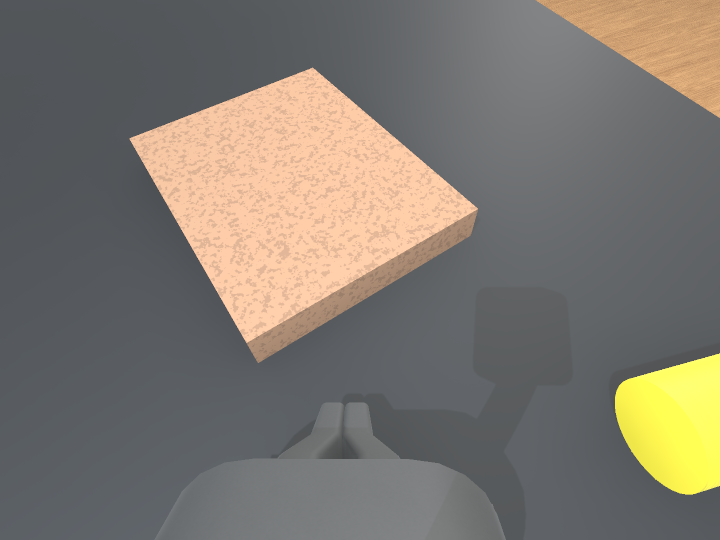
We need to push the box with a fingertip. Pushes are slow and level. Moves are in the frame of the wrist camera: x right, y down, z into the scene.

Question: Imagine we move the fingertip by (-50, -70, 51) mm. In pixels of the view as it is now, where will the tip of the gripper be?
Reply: (252, 258)

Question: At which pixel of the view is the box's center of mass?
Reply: (291, 184)

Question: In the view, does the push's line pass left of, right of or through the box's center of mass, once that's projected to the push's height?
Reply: Left of it

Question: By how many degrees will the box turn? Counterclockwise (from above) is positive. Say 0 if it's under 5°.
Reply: -15

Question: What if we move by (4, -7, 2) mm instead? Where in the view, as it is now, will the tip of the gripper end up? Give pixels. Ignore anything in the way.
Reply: (355, 410)

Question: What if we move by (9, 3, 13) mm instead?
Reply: (368, 424)

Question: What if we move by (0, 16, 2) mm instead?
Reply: (345, 465)
